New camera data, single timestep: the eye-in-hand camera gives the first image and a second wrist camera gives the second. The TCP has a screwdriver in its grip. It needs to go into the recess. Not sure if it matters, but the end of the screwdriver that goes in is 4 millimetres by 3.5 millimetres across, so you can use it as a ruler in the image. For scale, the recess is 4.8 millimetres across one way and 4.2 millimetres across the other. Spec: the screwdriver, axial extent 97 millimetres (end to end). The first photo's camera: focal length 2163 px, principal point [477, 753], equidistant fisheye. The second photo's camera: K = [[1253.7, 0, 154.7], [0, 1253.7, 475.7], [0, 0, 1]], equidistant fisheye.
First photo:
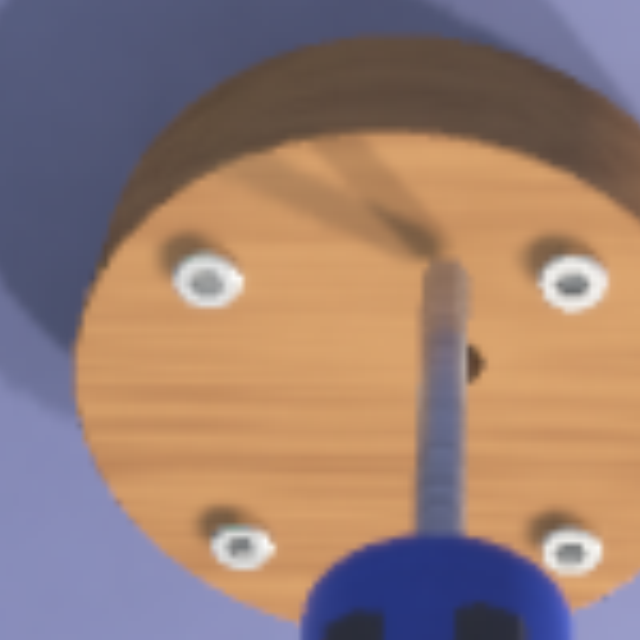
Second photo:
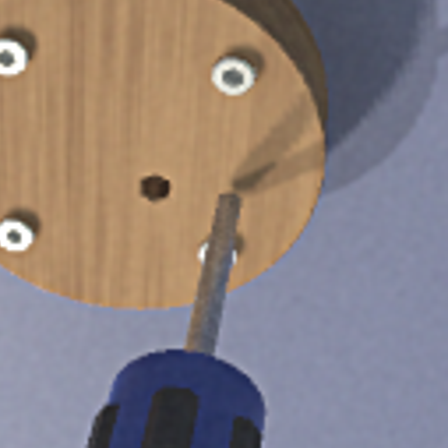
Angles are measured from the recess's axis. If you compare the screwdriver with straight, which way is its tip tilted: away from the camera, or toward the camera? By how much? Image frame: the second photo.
Toward the camera, 3 degrees

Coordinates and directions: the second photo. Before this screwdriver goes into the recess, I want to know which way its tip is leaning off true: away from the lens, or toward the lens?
Toward the lens

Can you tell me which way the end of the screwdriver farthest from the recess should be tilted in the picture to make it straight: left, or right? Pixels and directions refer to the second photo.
Right

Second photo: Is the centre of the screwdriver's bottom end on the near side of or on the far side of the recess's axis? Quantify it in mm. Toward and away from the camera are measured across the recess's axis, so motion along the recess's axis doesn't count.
near side, 1.4 mm

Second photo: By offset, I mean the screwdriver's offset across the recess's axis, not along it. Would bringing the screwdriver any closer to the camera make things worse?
Yes

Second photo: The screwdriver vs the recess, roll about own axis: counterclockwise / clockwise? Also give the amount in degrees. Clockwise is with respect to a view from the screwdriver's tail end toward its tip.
Unclear from this view: somewhere between 16 degrees clockwise and 18 degrees counterclockwise. A closer look or another angle would help.
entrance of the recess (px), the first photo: [455, 362]
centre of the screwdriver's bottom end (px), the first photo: [445, 272]
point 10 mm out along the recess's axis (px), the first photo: [449, 434]
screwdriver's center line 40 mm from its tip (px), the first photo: [436, 615]
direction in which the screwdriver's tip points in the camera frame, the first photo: [0.01, -0.77, 0.64]
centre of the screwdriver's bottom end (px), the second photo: [230, 200]
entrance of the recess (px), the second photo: [156, 188]
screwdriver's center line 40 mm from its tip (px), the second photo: [189, 398]
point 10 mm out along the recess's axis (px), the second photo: [147, 228]
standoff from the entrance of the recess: 1.8 mm
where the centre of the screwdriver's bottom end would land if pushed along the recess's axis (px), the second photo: [231, 193]
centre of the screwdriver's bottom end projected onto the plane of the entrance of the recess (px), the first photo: [447, 260]

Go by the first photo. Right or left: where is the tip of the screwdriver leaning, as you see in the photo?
left
